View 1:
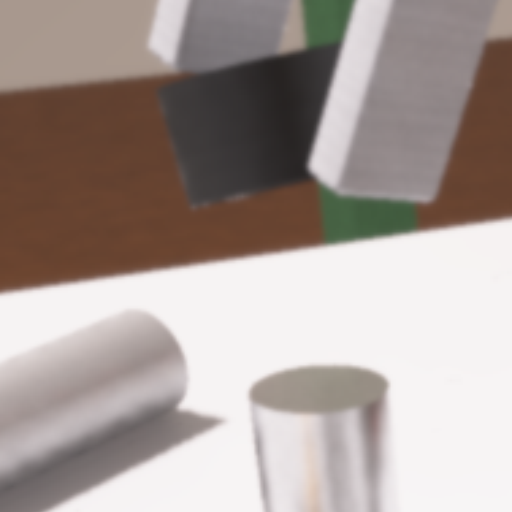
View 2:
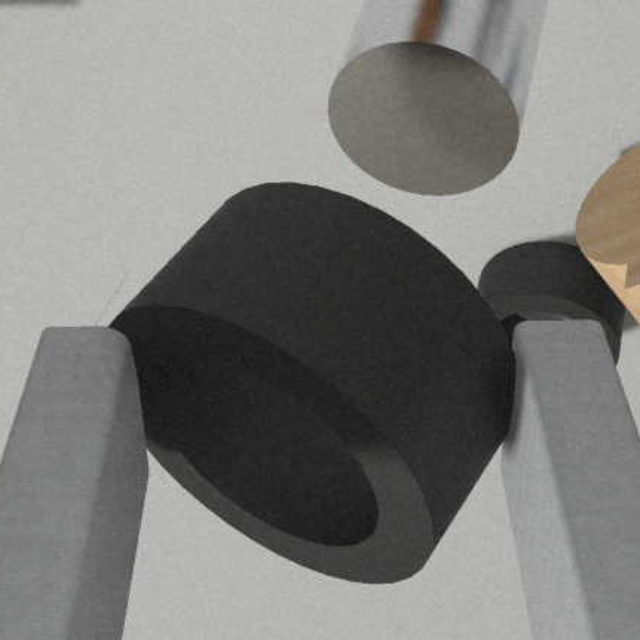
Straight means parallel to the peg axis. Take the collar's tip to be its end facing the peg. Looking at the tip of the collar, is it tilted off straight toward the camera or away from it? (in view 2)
Toward
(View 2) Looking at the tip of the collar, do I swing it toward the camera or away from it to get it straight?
Away
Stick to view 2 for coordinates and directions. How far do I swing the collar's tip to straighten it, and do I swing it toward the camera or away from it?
3°, away from the camera
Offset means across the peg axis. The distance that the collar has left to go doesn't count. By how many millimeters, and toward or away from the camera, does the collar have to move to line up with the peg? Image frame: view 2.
1 mm away from the camera.
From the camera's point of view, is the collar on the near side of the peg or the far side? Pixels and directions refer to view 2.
The near side.
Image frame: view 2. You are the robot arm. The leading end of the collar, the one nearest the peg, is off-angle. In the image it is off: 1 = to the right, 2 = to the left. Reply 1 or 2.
1
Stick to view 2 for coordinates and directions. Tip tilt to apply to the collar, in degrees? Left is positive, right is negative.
+18°
